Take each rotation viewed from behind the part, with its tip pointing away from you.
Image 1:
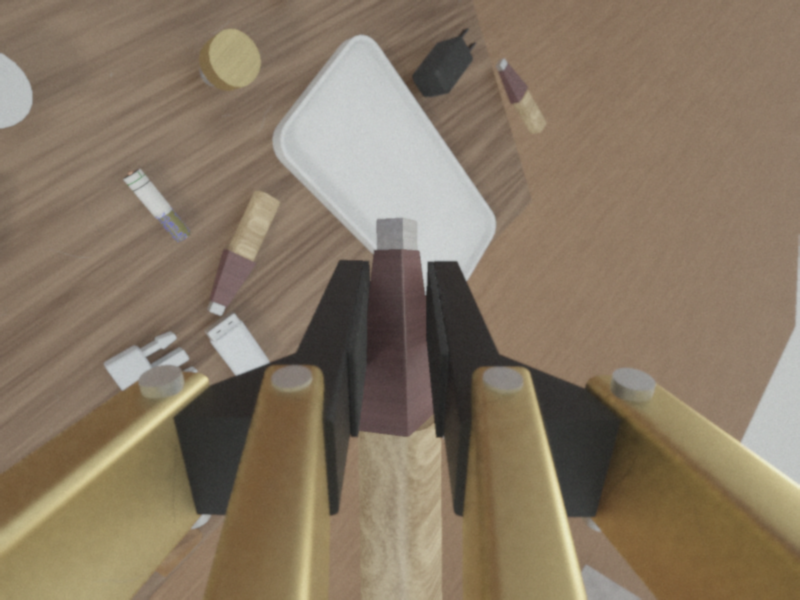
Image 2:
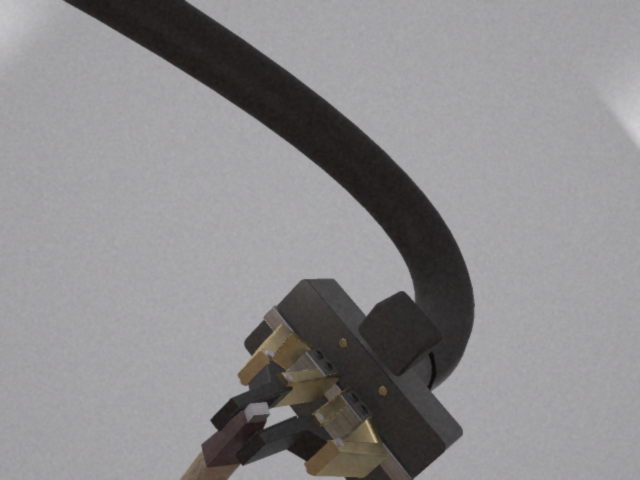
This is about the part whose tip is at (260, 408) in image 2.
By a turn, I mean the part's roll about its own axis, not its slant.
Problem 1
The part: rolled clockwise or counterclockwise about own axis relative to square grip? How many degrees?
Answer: 22° counterclockwise
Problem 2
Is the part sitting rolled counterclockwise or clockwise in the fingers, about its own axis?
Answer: counterclockwise
